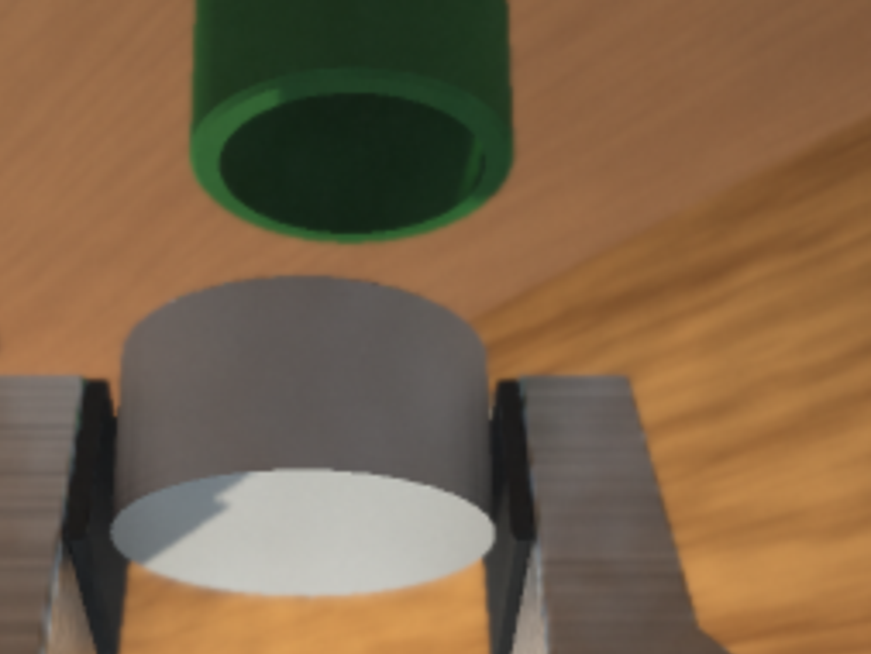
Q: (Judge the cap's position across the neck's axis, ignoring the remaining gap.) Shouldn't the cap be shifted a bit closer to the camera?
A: Yes
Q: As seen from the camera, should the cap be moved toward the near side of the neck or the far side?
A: near
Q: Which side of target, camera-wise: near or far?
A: Far.
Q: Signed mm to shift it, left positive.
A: -4.0 mm
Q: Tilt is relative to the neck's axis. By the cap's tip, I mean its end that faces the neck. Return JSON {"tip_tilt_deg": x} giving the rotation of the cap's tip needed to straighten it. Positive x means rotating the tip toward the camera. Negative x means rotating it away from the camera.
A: {"tip_tilt_deg": 3.3}
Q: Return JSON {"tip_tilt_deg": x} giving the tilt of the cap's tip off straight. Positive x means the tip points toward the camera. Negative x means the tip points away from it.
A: {"tip_tilt_deg": -3.3}
